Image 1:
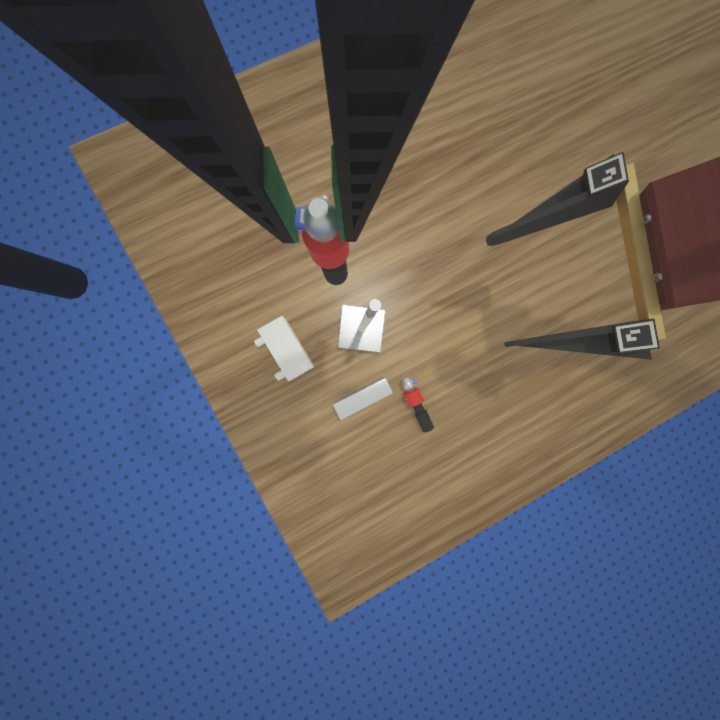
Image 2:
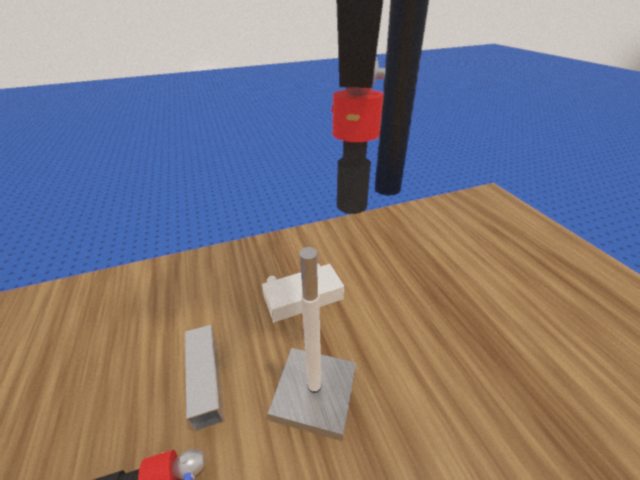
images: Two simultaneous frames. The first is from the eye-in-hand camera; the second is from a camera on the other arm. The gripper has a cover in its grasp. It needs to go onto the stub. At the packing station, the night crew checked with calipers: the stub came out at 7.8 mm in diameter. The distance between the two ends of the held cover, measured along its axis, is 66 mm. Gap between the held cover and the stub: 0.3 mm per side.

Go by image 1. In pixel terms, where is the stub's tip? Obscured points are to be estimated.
(375,305)
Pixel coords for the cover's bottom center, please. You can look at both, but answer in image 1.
(336,273)
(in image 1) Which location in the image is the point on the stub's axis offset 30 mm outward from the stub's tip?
(382,292)
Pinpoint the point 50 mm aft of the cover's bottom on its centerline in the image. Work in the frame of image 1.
(324,231)
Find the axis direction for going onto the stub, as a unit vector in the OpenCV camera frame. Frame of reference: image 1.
[-0.07, 0.00, 1.00]
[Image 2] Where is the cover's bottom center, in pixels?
(351,206)
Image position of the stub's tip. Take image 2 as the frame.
(308,252)
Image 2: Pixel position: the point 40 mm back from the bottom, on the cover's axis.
(356,119)
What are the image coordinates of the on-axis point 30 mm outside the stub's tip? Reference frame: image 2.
(305,193)
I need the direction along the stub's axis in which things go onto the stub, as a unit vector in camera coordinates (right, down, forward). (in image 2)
[0.02, 0.77, 0.63]
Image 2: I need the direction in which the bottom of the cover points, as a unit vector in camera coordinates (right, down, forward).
[0.02, 0.81, 0.58]
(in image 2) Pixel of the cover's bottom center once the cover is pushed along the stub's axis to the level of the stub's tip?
(350,221)
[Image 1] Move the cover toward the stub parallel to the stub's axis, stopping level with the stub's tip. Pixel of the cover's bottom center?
(336,278)
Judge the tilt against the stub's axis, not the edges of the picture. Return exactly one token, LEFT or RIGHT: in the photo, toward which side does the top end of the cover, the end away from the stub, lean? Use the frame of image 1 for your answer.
LEFT
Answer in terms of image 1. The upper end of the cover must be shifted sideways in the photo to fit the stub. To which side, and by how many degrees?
Right, 3.7°
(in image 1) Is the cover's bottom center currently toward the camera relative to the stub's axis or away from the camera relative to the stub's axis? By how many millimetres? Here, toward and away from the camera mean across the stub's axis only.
away, 12.0 mm
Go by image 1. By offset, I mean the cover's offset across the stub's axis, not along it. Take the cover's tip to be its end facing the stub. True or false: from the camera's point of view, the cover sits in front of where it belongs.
False
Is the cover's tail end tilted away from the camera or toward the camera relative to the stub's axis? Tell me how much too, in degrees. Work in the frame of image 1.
toward, 1.0°
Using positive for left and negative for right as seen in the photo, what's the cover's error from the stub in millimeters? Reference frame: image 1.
+28.3 mm
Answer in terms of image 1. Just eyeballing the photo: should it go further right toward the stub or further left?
It should go further right.
